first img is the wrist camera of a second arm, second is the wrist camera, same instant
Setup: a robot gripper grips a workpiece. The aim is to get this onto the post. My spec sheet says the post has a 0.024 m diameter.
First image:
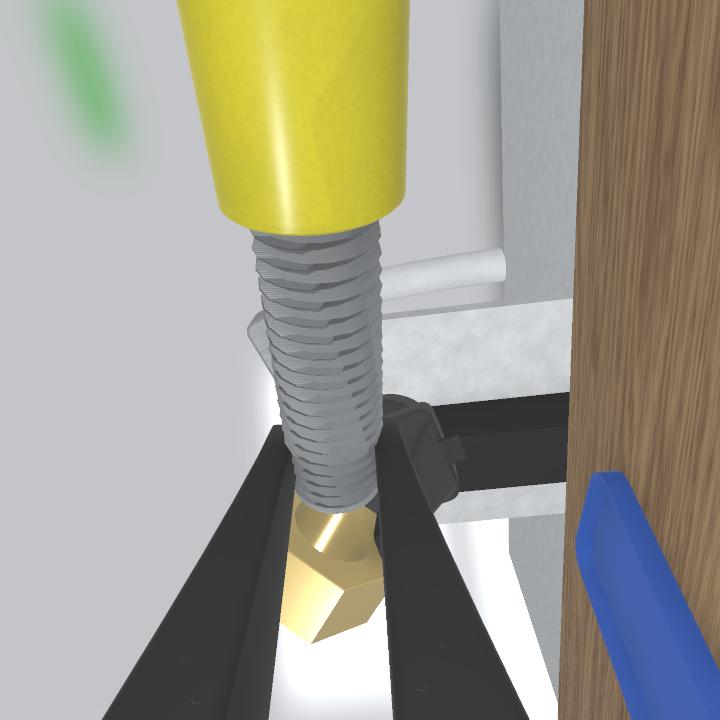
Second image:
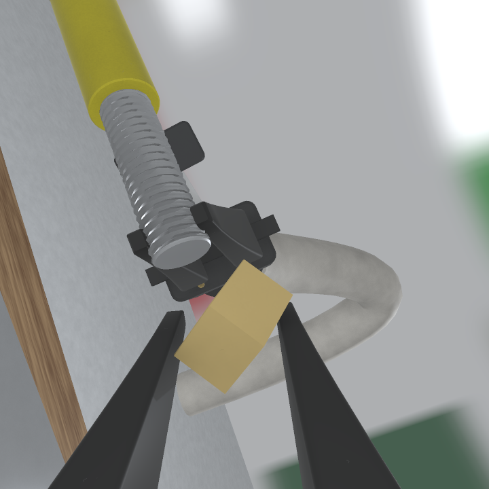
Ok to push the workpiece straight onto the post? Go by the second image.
Not yet. Swing the workpiece's tail end 32° left and 12° towards the camera, pivoting on its leading end. Move the workpiece 2 mm left. Then push it straight on.
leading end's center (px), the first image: (334, 528)
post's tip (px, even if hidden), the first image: (337, 477)
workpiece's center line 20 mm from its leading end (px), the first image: (304, 577)
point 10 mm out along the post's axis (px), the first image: (339, 501)
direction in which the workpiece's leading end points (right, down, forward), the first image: [0.45, -0.83, -0.32]
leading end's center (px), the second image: (210, 306)
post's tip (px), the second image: (183, 255)
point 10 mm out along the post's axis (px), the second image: (192, 278)
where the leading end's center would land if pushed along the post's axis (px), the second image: (188, 252)
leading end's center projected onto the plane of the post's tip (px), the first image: (329, 478)
